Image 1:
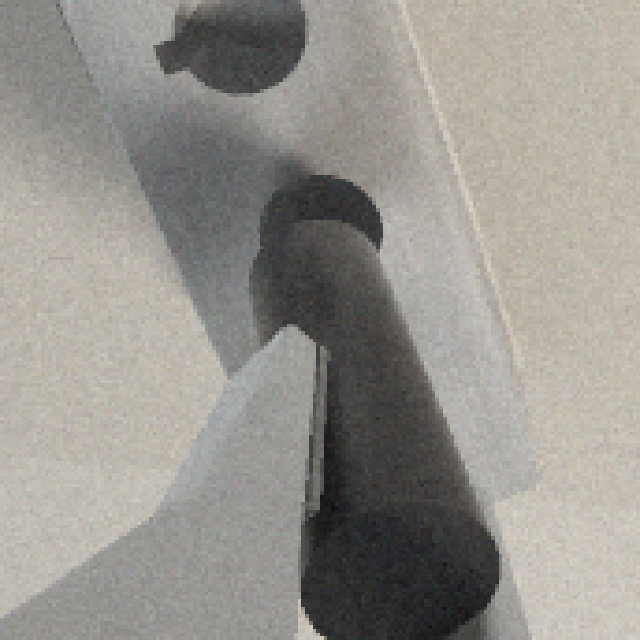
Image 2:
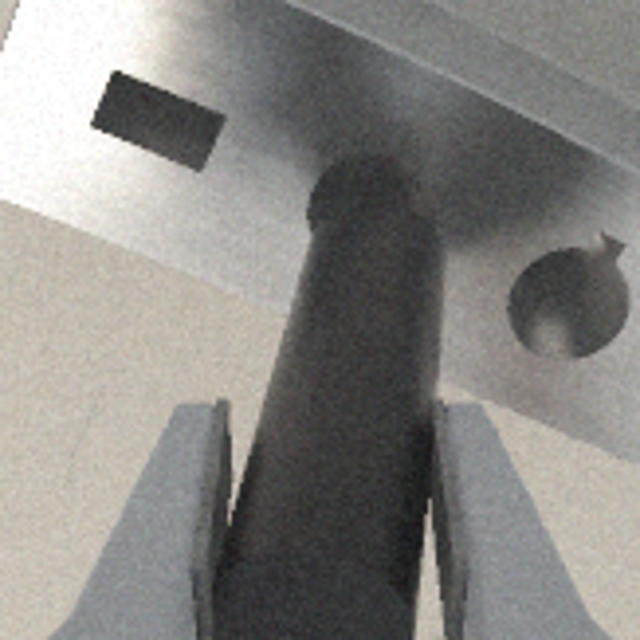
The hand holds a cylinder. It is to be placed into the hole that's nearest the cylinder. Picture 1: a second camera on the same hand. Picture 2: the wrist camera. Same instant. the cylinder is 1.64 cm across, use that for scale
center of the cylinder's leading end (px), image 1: [316, 280]
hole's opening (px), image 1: [320, 232]
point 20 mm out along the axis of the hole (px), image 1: [315, 297]
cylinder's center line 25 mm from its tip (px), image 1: [346, 386]
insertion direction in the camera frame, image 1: [0.00, -0.55, 0.83]
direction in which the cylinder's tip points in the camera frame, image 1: [-0.16, -0.56, 0.81]
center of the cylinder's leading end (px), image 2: [377, 264]
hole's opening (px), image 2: [372, 214]
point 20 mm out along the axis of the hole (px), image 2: [378, 281]
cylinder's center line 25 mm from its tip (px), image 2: [353, 393]
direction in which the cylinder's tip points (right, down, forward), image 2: [0.13, -0.63, 0.77]
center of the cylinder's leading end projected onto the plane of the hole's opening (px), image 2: [372, 214]
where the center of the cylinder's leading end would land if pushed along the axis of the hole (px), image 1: [320, 232]
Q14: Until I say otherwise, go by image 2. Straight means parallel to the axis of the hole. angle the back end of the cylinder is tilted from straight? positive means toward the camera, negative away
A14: -5.1°
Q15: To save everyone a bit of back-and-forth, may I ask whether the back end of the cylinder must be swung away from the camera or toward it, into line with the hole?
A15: Toward
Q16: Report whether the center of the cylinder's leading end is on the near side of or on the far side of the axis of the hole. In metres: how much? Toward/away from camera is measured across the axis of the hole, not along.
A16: 0.0000 m
